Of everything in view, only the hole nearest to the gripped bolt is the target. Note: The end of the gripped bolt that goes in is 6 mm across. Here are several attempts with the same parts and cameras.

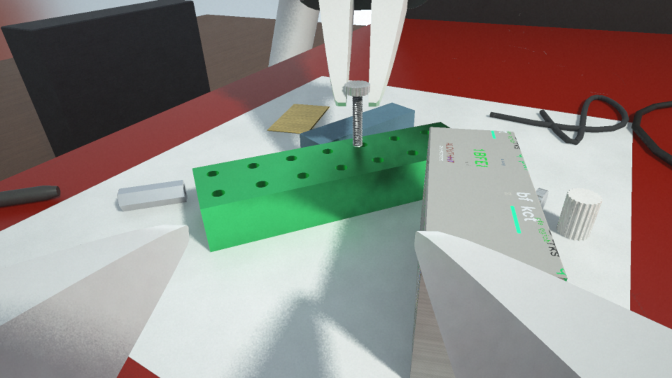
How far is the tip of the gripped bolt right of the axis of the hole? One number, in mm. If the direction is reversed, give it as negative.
-3
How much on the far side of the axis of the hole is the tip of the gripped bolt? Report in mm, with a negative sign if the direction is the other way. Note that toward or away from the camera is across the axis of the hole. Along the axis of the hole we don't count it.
-1
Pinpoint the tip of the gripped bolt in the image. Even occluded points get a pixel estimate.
(357, 145)
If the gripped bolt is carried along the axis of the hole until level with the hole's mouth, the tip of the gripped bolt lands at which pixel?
(357, 145)
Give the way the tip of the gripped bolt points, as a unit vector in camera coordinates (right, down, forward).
[0.03, 0.85, 0.53]
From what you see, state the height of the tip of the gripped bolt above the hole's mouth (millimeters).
0

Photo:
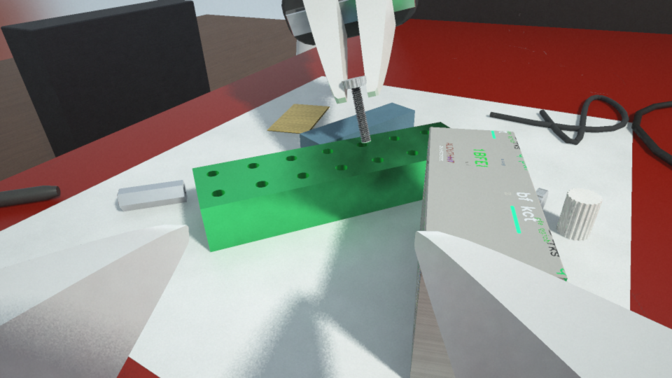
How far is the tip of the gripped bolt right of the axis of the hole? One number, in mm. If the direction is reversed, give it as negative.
3
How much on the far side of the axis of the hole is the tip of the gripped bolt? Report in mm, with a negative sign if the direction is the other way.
-3
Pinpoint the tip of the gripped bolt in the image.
(366, 141)
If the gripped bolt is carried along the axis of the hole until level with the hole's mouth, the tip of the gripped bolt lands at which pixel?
(366, 147)
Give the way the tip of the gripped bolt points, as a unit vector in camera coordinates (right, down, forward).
[0.21, 0.93, 0.30]
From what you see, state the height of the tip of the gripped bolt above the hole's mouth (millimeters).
3

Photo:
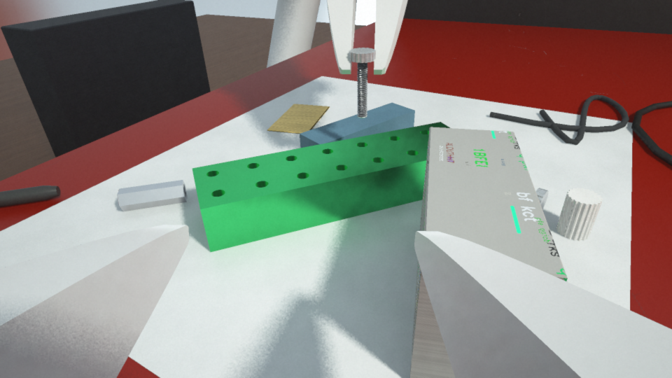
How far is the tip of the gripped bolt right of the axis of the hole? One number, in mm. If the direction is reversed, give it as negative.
0
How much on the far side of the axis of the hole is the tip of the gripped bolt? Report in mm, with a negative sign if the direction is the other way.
0
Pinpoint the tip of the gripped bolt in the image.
(362, 116)
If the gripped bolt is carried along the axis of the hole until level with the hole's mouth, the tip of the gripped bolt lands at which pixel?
(361, 144)
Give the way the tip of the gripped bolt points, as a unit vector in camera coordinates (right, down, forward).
[0.03, 0.85, 0.53]
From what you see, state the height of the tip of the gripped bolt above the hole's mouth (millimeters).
18

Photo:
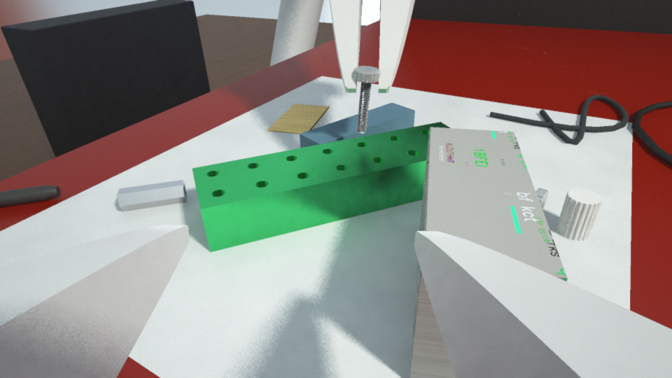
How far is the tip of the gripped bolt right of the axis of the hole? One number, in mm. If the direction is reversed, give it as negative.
-1
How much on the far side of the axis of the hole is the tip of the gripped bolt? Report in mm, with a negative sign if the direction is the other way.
1
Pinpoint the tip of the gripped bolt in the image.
(361, 131)
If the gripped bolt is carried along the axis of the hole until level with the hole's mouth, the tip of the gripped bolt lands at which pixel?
(360, 143)
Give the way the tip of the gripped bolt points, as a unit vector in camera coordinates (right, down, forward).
[-0.07, 0.82, 0.57]
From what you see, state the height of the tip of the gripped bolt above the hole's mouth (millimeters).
8
